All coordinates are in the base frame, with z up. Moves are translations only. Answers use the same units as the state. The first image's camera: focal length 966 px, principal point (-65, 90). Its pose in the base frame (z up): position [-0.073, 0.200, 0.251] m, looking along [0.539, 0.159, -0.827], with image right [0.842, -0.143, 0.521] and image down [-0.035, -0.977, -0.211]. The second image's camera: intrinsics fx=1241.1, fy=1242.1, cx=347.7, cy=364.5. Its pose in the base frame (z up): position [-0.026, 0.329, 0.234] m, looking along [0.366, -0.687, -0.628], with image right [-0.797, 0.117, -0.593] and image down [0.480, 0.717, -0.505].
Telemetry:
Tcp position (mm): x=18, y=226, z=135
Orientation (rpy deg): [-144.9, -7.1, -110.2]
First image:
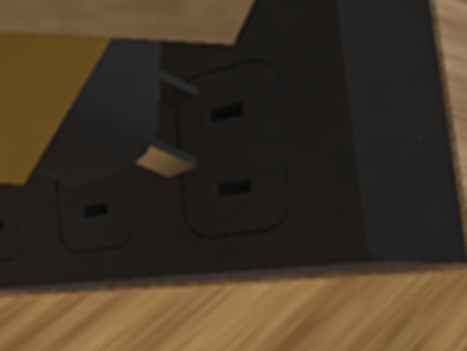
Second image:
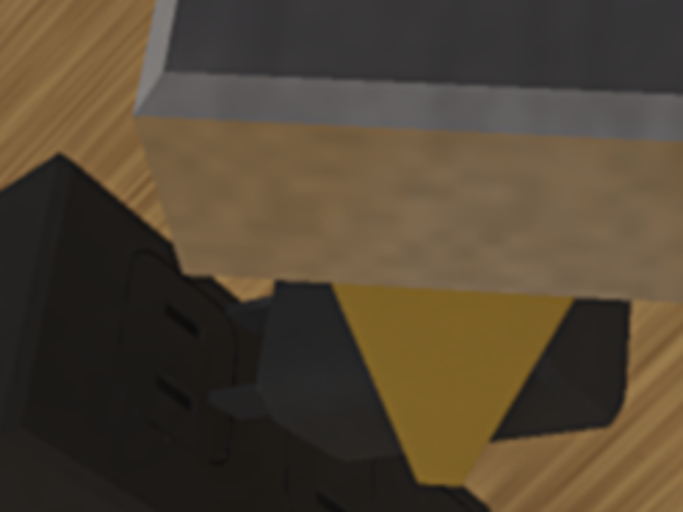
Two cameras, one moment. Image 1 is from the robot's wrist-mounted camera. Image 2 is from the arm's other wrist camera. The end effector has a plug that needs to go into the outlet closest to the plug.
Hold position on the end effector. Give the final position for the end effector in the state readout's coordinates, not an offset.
x=18, y=226, z=135
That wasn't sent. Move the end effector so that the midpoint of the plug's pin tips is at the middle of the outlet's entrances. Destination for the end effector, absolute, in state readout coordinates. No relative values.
x=24, y=222, z=138
